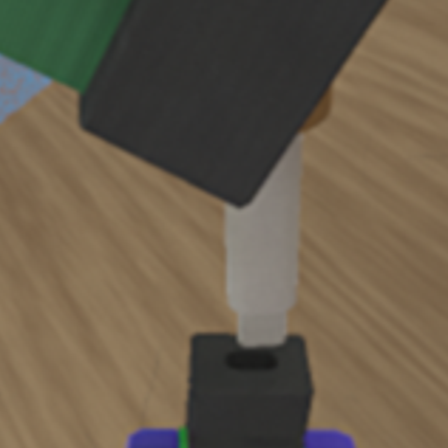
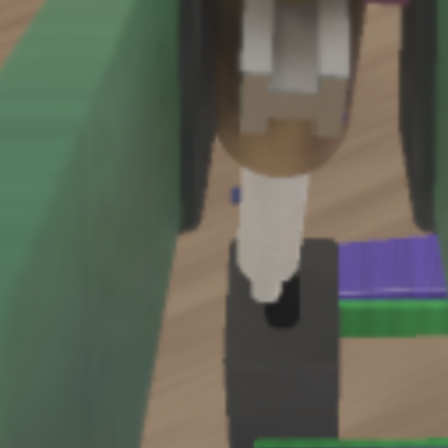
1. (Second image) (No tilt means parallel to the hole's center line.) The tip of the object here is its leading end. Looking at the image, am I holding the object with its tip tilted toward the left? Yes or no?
Yes
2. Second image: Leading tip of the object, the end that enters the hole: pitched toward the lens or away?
Away
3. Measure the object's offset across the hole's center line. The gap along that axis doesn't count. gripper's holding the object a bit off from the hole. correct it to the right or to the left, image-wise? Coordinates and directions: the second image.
to the right
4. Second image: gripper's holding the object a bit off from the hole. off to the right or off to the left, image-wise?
to the left
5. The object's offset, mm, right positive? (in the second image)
-1.5 mm
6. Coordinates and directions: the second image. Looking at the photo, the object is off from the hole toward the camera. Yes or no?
No
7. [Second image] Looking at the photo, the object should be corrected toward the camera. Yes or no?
Yes
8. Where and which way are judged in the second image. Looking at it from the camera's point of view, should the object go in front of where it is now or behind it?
front
